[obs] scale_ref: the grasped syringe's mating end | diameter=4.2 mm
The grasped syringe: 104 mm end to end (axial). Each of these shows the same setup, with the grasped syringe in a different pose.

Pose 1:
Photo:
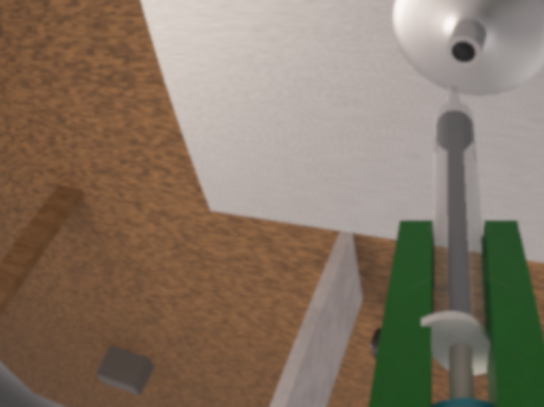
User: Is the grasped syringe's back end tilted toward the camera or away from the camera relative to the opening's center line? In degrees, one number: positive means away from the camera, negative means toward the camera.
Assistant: -3
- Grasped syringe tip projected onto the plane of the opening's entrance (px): [462, 61]

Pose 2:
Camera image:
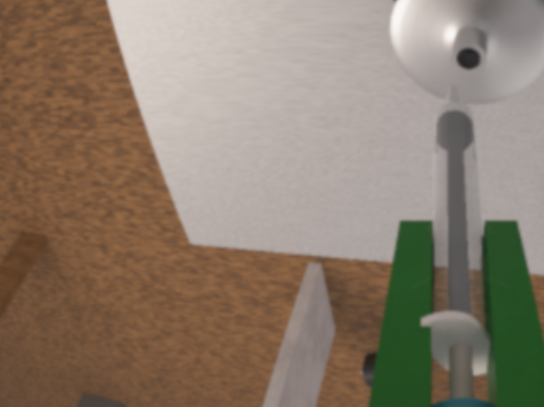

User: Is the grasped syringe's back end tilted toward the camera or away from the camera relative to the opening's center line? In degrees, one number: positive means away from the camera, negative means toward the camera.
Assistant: 2
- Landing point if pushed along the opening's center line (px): [457, 66]
